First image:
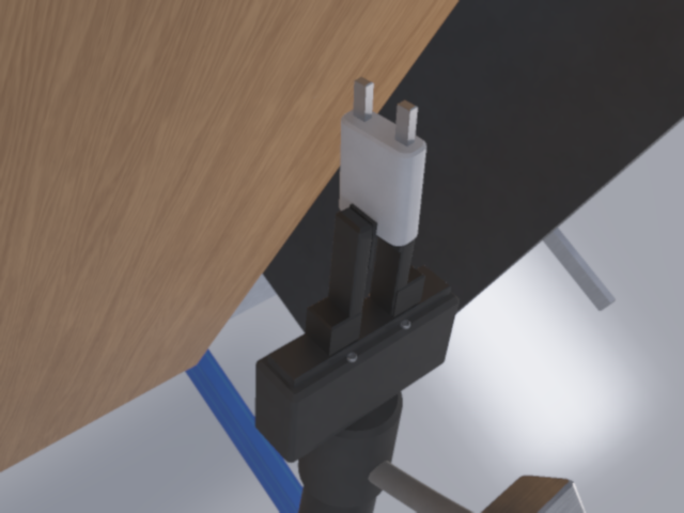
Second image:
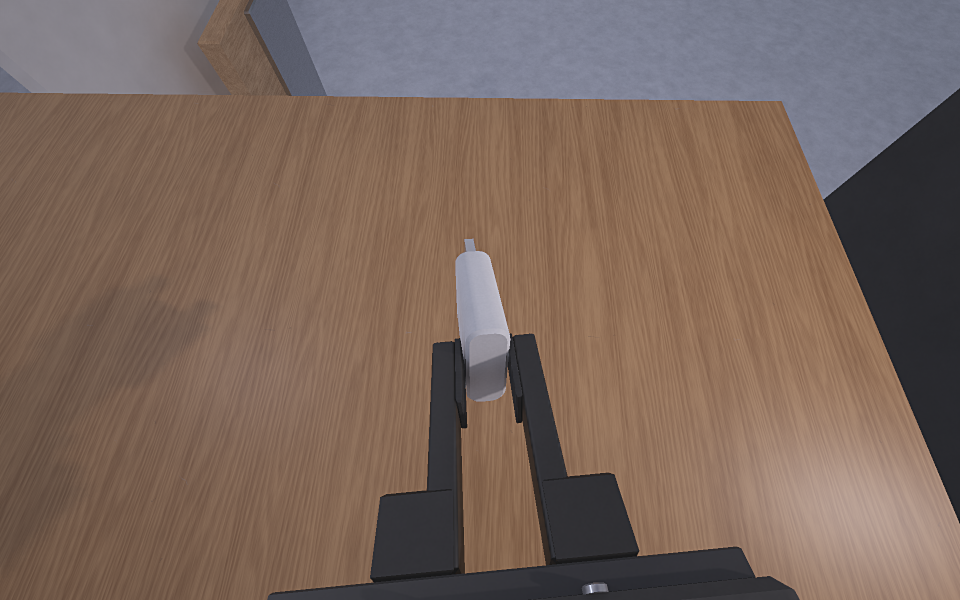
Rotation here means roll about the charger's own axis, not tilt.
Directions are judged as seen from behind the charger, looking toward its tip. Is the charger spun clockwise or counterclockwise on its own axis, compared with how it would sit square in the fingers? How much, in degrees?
clockwise, 5 degrees
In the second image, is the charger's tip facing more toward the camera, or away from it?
away
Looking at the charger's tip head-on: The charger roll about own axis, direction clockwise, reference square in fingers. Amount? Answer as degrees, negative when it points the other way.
-5
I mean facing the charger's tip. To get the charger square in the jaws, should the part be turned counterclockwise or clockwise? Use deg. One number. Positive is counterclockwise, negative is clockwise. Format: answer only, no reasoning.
-5
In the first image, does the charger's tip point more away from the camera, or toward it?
toward
